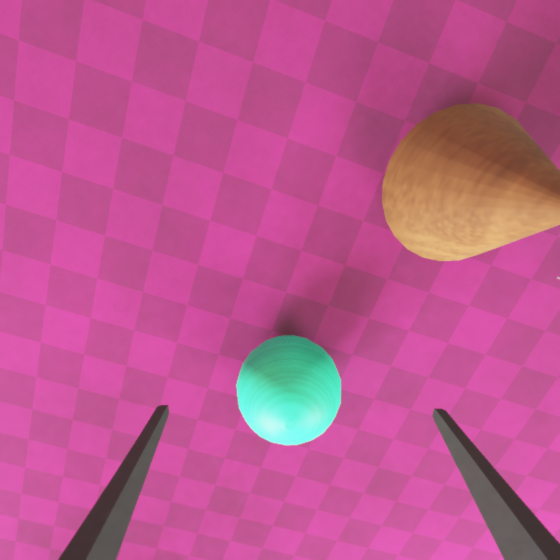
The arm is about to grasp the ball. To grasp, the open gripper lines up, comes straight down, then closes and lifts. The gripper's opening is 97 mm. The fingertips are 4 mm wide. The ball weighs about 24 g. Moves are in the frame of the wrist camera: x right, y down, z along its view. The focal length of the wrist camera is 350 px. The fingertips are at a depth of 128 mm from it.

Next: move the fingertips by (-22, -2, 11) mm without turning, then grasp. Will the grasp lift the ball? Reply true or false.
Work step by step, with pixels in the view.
Open fingertips: (122, 393) and (366, 396)
Their height above the table: 25 mm
Way in: clear.
The fingers overlap it by 17 mm from their tips.
Width at the pads: 40 mm
Once gripped, the pads press on it about 10° from head-on.
Weight: about 24 g
Center of mass: (288, 387), 1 mm horizontally from the middle of where it's gripped
The pads can hold that.
Answer: true
